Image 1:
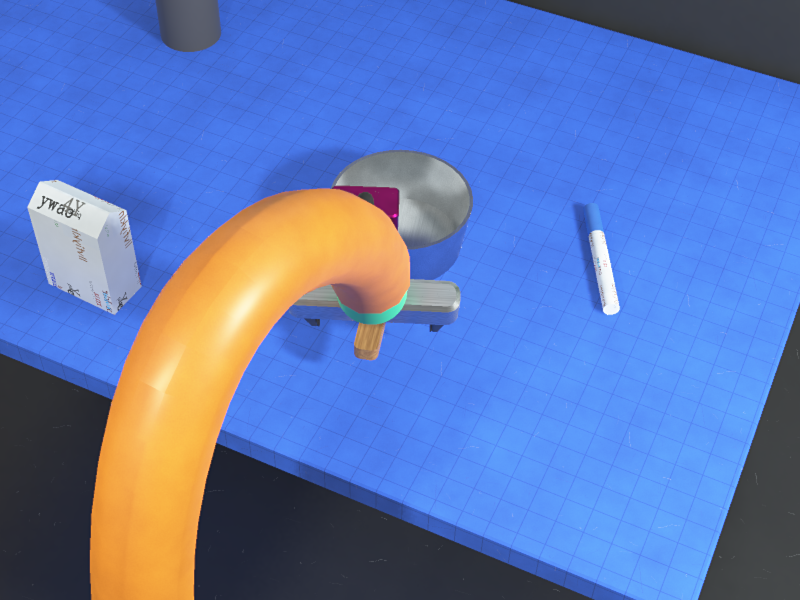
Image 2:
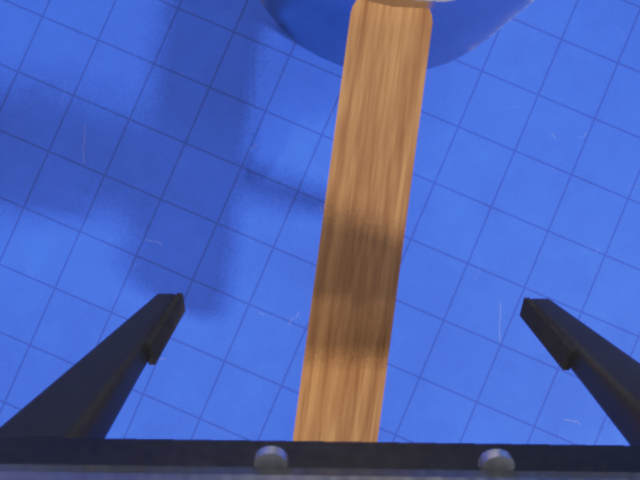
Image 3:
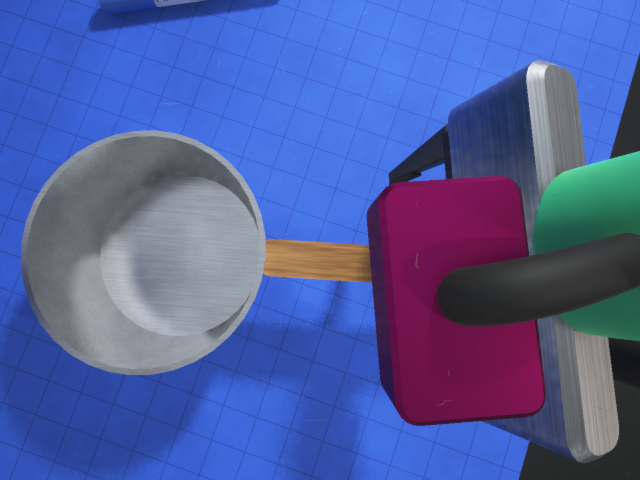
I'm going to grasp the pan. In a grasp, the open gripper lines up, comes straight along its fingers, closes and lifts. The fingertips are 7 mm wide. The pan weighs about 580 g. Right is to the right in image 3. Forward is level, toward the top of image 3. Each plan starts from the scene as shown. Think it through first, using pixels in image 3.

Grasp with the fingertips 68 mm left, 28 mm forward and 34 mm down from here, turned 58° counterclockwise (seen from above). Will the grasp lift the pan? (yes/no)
Open fingertips: [235, 193] and [356, 260]
Their height above the table: 8 mm
Way in: a finger hits the pan at [223, 169].
Answer: no

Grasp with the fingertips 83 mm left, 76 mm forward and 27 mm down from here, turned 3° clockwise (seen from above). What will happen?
Open fingertips: [274, 91] and [273, 228]
Their height above the table: 16 mm
Way in: a finger hits the pan at [300, 240].
Answer: A finger hits the pan on the way in.
